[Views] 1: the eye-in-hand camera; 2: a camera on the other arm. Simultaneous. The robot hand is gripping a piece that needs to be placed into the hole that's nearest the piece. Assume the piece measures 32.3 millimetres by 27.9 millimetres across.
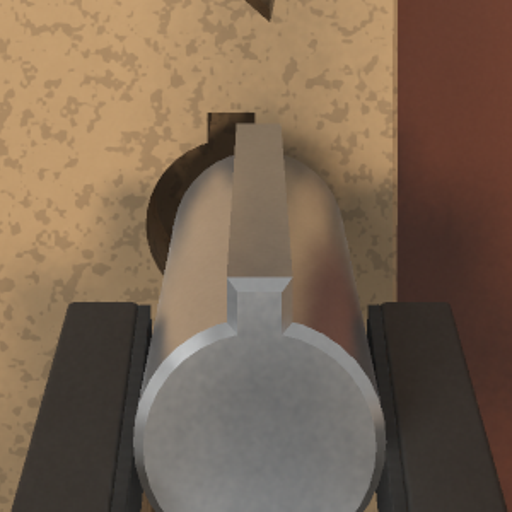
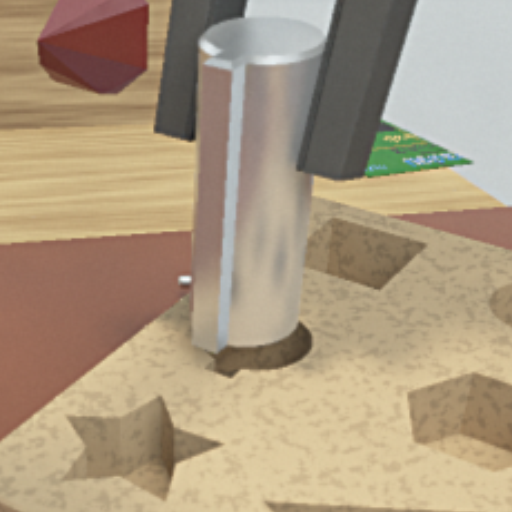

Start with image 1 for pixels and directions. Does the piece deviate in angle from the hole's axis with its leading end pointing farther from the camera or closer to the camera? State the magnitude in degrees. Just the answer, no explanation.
Closer, 1°
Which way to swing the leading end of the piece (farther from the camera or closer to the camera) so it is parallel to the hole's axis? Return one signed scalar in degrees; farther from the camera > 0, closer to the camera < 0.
1
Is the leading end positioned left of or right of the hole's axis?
Right
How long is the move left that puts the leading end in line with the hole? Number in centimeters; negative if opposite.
0.46
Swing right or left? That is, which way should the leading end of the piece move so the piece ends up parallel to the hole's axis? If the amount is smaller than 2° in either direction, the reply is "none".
none
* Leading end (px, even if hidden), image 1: [258, 233]
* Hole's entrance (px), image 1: [231, 224]
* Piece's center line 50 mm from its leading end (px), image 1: [259, 365]
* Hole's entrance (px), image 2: [256, 338]
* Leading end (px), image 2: [242, 320]
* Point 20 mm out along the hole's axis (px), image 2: [261, 269]
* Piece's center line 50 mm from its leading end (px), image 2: [257, 129]
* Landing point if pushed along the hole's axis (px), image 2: [242, 332]
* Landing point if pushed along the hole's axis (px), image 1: [258, 226]
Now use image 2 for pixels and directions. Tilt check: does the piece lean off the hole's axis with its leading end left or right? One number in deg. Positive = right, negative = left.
0
